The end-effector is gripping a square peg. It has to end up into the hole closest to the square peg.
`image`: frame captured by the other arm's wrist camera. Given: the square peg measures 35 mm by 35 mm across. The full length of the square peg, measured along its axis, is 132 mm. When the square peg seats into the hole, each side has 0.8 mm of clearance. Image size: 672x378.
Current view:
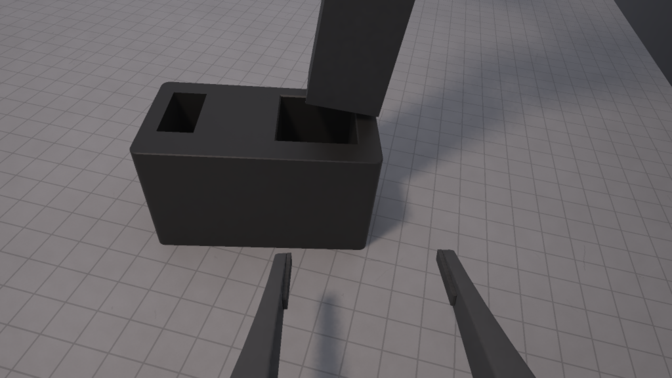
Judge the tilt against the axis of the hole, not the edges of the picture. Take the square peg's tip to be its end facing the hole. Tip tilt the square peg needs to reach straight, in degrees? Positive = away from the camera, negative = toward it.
+4°
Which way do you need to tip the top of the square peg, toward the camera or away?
toward
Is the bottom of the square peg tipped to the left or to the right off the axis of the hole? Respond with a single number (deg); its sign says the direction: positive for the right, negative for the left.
-7
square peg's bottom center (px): (341, 92)
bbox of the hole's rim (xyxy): [276, 95, 358, 143]
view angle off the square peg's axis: 64°
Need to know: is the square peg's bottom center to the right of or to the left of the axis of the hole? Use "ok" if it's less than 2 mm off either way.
right
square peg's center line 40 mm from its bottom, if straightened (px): (349, 12)
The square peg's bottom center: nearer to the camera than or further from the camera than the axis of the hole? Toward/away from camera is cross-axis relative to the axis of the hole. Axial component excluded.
further
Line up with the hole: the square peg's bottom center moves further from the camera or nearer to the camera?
nearer
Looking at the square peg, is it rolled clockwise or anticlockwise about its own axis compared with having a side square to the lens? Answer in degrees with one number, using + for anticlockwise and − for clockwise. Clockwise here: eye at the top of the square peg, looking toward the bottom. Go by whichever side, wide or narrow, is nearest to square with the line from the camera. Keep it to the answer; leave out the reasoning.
7
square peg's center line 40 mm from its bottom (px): (361, 11)
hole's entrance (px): (317, 118)
